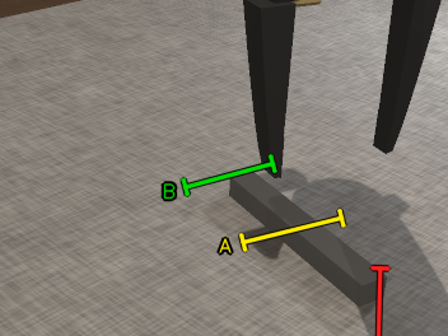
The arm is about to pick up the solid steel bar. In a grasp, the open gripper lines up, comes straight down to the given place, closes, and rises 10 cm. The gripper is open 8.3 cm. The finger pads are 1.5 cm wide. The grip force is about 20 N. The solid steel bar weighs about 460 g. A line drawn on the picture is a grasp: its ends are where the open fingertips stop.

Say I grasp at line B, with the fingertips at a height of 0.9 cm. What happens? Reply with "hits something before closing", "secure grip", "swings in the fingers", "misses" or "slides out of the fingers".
misses
